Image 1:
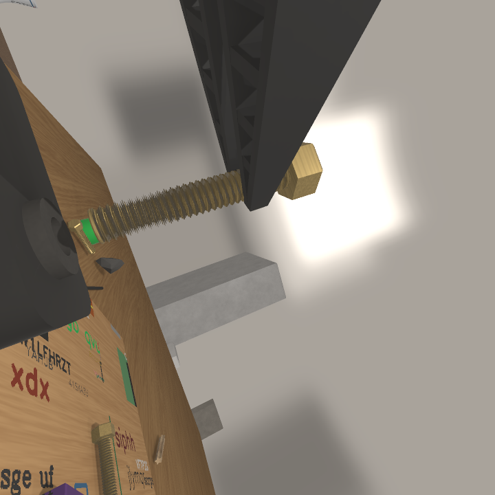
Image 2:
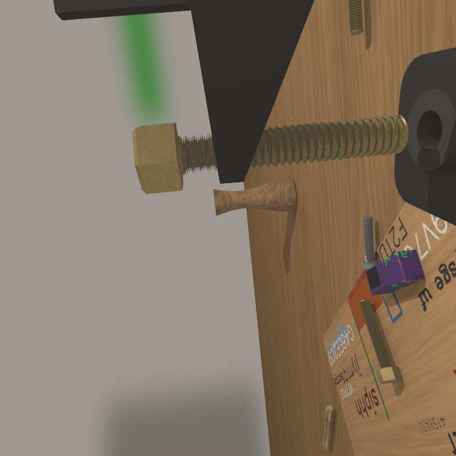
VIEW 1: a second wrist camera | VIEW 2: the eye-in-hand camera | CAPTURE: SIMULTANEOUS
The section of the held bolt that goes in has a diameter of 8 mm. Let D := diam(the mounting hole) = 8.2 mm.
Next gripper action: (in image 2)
It's lined up and straight, so guide it straight in.
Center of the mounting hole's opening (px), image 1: (61, 236)
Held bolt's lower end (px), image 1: (94, 226)
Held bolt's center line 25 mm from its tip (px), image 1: (207, 195)
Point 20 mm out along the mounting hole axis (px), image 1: (159, 208)
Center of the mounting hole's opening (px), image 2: (428, 131)
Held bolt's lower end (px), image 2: (398, 134)
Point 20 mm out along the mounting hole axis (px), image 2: (334, 140)
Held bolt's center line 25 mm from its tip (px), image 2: (279, 145)
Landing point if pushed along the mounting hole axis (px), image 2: (428, 131)
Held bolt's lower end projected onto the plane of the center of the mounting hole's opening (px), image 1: (61, 236)
